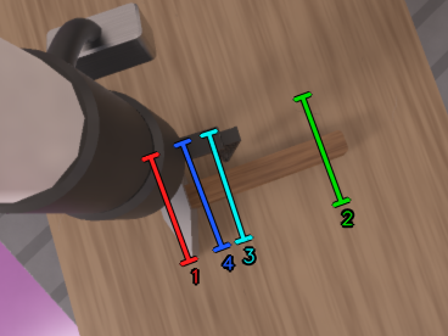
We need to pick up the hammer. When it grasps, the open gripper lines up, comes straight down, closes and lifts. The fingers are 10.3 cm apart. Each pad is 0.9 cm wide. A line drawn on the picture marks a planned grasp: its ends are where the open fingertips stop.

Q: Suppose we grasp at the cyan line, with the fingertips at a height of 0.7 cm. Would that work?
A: Yes
